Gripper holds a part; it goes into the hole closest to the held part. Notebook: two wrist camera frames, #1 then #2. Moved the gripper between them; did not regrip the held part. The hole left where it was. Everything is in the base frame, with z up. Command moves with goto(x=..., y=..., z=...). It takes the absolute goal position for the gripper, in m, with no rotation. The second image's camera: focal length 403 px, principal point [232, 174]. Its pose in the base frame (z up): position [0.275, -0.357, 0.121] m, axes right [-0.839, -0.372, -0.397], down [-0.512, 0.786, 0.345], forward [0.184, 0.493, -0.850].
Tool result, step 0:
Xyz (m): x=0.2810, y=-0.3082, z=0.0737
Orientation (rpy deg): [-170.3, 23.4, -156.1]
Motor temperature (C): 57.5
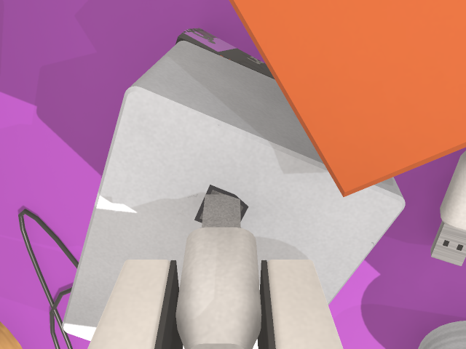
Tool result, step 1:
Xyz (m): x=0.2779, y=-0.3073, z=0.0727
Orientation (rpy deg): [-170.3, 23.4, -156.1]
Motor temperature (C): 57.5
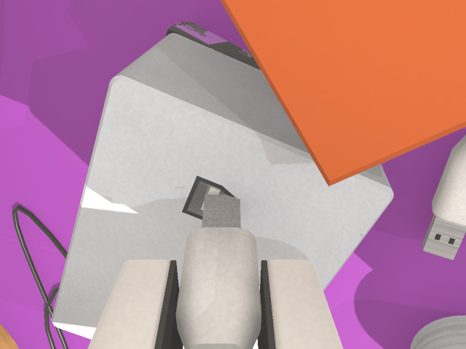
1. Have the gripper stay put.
goto(x=0.2779, y=-0.3073, z=0.0727)
